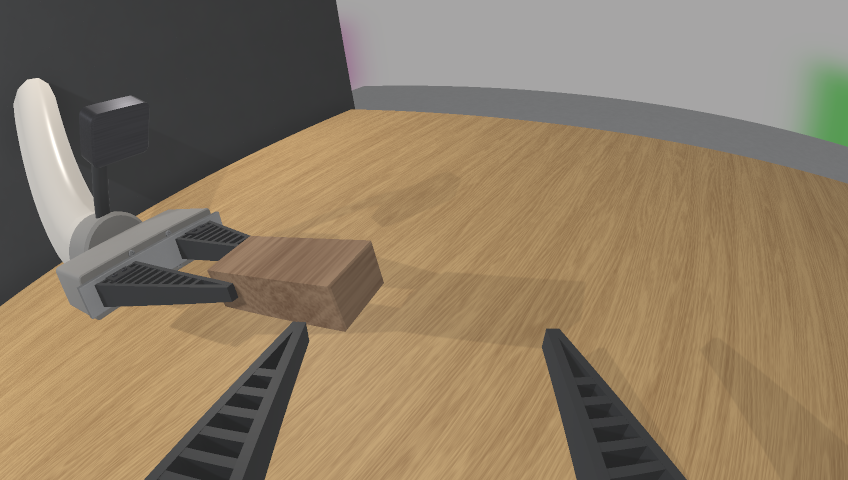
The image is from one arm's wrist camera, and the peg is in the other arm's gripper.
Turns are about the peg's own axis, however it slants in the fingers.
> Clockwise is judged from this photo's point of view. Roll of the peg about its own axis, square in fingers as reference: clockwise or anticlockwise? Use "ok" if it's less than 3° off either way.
Anticlockwise
